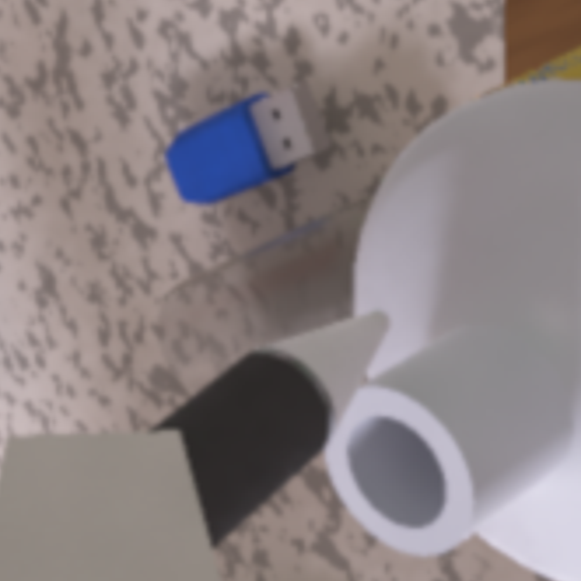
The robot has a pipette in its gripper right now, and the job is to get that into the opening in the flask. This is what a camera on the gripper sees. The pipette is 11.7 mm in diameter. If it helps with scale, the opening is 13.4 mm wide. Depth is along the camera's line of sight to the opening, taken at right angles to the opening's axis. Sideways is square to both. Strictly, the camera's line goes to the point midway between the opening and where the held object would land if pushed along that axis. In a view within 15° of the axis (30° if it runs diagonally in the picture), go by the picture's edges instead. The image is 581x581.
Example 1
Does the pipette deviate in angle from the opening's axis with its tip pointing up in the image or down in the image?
Up
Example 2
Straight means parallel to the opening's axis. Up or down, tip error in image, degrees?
Up 7°
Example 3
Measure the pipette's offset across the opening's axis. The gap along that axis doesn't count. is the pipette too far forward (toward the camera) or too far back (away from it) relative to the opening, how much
too far forward, 13.2 mm
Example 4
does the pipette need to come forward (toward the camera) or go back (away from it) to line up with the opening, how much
back, 13.2 mm
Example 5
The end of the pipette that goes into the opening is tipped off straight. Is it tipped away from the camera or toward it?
away
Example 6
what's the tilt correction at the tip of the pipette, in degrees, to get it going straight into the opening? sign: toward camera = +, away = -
+2°
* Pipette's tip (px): (380, 320)
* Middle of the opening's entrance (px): (395, 472)
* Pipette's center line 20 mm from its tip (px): (265, 417)
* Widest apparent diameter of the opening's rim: 125 px
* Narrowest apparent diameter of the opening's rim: 83 px
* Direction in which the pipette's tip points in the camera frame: [0.66, -0.49, 0.57]
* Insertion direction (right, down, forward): [0.75, -0.40, 0.53]
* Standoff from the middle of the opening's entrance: 2.6 mm
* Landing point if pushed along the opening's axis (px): (396, 311)
